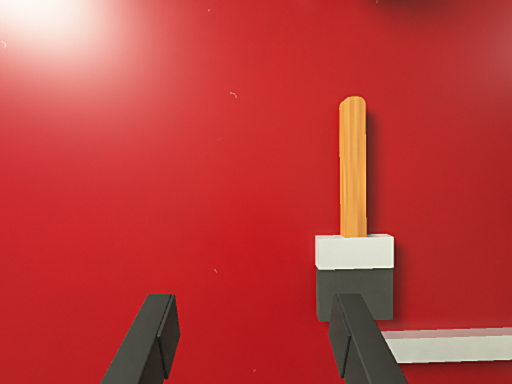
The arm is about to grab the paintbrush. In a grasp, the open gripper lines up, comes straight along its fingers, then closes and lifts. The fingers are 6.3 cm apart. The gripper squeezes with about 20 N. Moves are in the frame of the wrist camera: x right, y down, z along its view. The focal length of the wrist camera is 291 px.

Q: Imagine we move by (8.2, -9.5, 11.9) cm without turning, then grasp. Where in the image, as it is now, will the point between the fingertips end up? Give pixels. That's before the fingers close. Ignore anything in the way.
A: (354, 137)

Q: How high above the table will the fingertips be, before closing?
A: 1.1 cm

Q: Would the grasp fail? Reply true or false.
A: false

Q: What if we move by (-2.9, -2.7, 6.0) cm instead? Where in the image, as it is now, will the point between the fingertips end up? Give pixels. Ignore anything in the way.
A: (207, 230)

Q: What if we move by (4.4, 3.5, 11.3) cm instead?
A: (309, 298)
